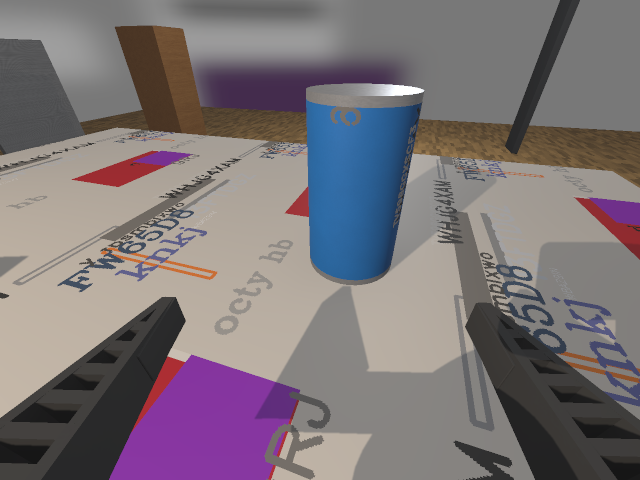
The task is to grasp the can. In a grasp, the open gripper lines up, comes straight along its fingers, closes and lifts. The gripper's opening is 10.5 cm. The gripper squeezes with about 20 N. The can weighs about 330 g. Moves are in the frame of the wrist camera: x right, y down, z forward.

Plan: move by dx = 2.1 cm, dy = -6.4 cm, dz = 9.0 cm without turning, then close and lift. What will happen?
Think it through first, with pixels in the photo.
Open fingertips: [276, 184] and [428, 186]
Their height above the table: 6.3 cm
Way in: clear.
The fingers overlap it by 3.3 cm from their tips.
Width at the pads: 6.5 cm
Once gripped, the pads press on it head-on.
Weight: about 330 g
Center of mass: [355, 188]
The pads can hold that.
Answer: It's held firmly, and lifts cleanly.
